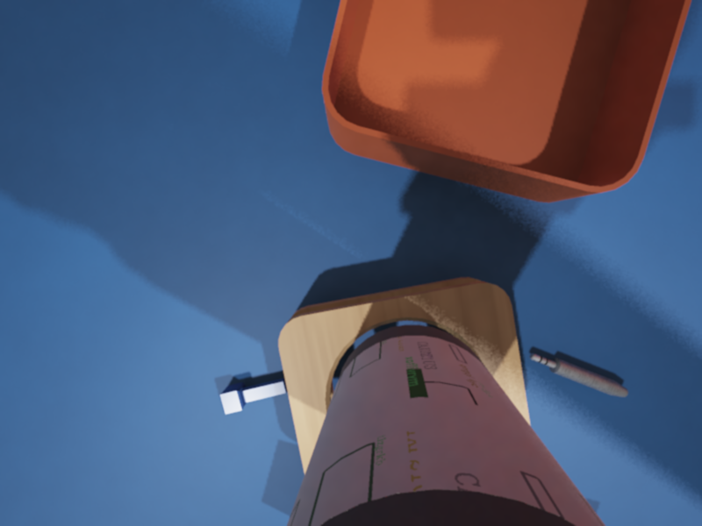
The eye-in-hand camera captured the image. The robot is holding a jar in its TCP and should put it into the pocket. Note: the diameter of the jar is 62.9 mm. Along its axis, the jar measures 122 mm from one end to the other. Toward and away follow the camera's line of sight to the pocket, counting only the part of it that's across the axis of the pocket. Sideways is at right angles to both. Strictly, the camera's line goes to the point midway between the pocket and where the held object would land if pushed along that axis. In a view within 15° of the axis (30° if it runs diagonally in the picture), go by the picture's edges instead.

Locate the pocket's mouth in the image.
(407,398)

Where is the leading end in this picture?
(412,398)

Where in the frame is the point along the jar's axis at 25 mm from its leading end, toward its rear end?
(418,434)

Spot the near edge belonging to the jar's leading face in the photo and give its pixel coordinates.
(387,332)

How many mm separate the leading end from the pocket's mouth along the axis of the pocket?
14.0 mm

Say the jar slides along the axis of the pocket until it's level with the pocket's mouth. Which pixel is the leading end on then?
(406,383)

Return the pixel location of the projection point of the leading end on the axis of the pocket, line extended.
(413,414)

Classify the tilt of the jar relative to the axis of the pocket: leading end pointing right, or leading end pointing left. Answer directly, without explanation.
right

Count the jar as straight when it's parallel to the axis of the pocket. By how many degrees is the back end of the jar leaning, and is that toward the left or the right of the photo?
6.6°, toward the left.

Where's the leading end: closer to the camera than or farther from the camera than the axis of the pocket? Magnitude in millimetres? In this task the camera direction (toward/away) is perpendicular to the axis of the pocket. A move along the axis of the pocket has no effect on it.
6.8 mm closer

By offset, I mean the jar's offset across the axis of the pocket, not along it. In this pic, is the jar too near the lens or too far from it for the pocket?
Too near
